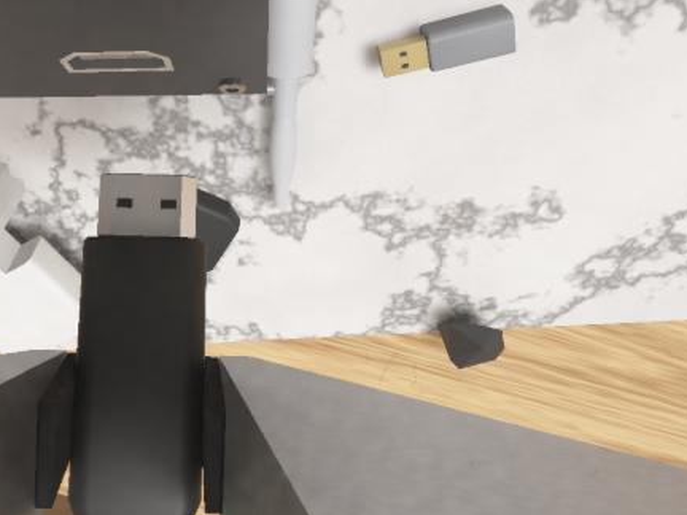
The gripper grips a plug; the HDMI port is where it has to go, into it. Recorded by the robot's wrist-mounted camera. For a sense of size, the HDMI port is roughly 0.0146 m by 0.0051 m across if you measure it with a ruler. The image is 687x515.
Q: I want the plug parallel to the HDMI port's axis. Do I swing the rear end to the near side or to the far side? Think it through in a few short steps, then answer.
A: Tip at (148, 175)
30 mm back along its center line: (139, 394)
If it were straight, that would be at (137, 396)
The difference has a component of 2.4 px to the far side
At about 1.26 px/mm, that's 2.4 / 1.26 = 1.9 mm
Its rear end leans asin(1.9 / 30) = 4° that way, so its tip points to the near side
So: Near side
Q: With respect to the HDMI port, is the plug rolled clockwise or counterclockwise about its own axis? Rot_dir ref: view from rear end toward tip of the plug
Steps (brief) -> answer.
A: Across its tip, its midline runs from (100, 174) to (196, 177)
Matched to the HDMI port, that would run from (102, 175) to (196, 176)
So it's rolled about 8° clockwise
So: Clockwise
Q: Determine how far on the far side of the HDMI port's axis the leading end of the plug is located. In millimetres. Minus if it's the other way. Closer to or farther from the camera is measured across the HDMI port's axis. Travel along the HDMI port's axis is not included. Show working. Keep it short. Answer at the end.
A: Tip at (148, 175), HDMI port at (115, 61)
Gap along the axis ≈ 16.8 mm
Pushed straight in, it lands at (153, 68)
Its miss has a component of 4.0 px to the far side
Scale that way ≈ 2.59 px/mm
Offset = 4.0 / 2.59 = 1.5 mm
So: 1.5
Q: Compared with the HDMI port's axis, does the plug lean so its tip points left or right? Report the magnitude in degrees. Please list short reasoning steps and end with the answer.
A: Tip at (148, 175)
30 mm back along its center line: (139, 394)
If it were straight, that would be at (137, 396)
The difference has a component of 2.0 px right
At about 7.46 px/mm, that's 2.0 / 7.46 = 0.3 mm
Its rear end leans asin(0.3 / 30) = 1° that way, so its tip points left
So: 1° left
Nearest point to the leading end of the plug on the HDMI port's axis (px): (108, 171)
